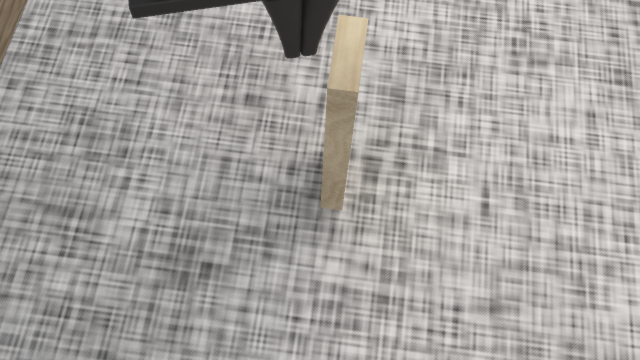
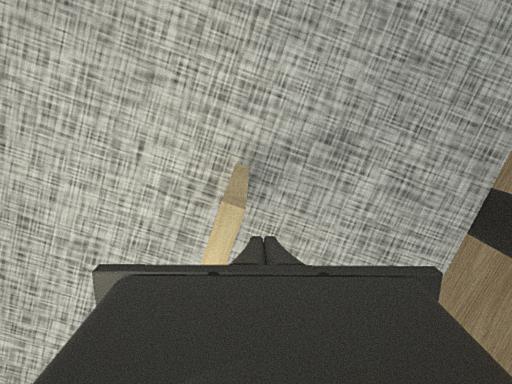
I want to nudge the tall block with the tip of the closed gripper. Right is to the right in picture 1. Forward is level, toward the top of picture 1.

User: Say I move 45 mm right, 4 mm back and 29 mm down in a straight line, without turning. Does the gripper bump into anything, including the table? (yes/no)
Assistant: yes
